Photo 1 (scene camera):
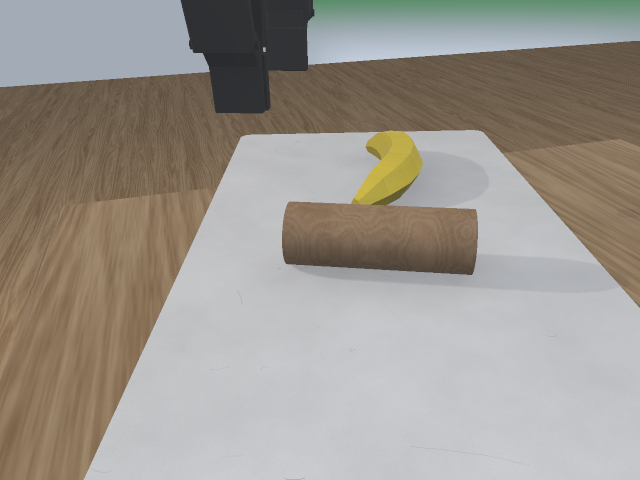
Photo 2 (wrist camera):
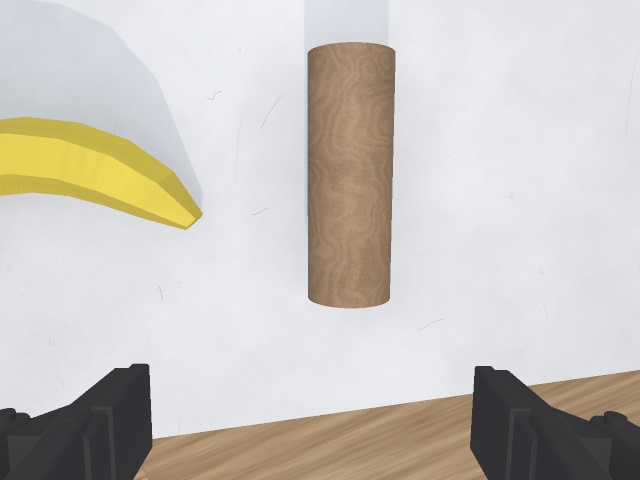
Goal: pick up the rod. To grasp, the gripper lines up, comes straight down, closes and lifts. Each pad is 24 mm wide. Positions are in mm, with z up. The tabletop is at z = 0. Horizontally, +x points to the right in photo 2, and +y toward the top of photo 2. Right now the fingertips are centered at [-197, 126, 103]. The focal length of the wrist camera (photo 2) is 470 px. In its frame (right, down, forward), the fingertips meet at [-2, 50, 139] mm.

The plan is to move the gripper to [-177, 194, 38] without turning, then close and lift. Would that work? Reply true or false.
false

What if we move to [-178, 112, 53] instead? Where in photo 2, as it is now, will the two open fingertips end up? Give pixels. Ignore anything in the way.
[241, 378] and [474, 379]

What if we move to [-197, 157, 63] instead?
[184, 275] and [439, 278]

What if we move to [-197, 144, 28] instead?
[207, 285] and [418, 287]
